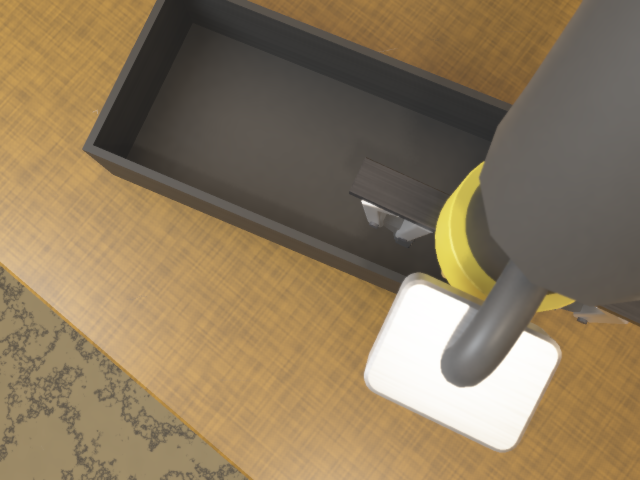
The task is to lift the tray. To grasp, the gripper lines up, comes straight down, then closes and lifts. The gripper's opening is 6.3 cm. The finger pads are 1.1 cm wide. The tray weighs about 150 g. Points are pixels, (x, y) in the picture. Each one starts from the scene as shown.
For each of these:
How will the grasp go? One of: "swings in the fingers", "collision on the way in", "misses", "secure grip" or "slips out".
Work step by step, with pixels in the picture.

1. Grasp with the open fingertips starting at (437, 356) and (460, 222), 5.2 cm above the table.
Way in: clear.
Between the pads: nothing. They close 0.4 cm short of it.
Answer: misses

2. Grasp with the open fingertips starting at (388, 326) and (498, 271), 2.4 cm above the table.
Way in: clear.
The fingers overlap it by 2.3 cm from their tips.
They meet a corner or a slope.
That's too steep for friction to hold.
Answer: slips out

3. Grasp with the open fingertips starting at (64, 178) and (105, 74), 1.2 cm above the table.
Way in: clear.
Between the pads: nothing. They close 1.4 cm to the side of it.
Answer: misses
